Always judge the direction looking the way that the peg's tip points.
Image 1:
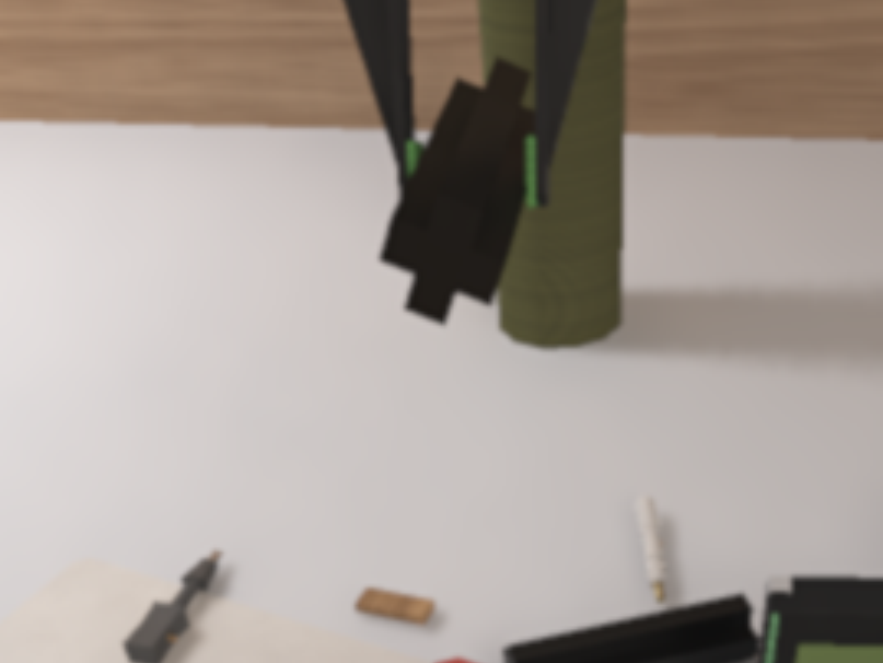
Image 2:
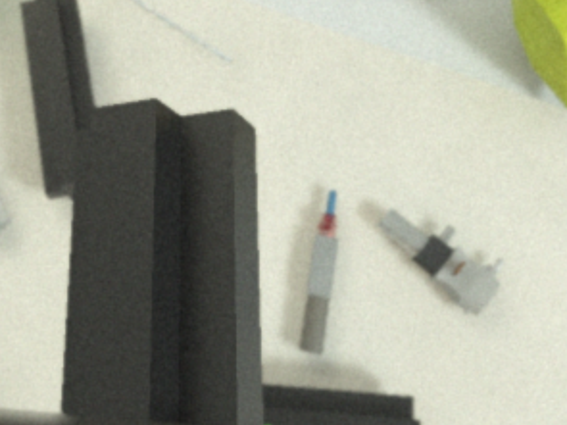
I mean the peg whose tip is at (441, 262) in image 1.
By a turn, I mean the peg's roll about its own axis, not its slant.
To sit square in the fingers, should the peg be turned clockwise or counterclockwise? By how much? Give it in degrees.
23° clockwise
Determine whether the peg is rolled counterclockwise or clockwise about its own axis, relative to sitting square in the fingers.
Counterclockwise
